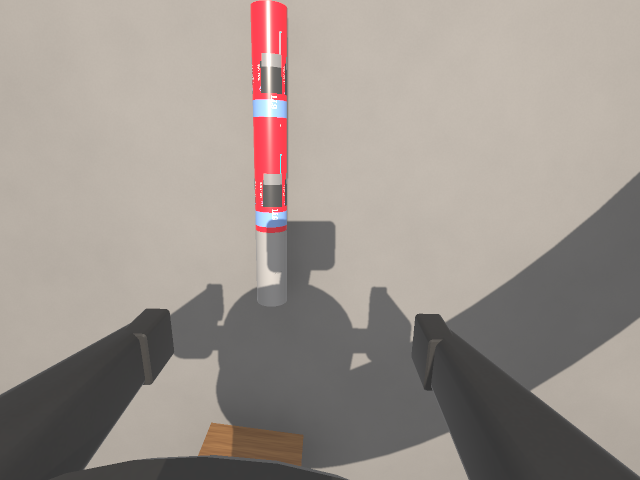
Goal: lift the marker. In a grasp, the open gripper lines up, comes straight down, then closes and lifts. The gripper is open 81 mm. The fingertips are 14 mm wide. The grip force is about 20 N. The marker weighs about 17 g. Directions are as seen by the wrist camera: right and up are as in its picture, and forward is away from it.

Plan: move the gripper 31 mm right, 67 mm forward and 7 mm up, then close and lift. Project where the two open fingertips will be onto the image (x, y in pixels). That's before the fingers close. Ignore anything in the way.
[284, 285] and [437, 288]

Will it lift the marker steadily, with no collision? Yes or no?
No

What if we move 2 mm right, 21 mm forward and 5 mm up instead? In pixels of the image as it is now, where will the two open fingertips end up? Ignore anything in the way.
[200, 306] and [405, 310]

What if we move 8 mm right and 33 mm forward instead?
[223, 311] and [412, 315]
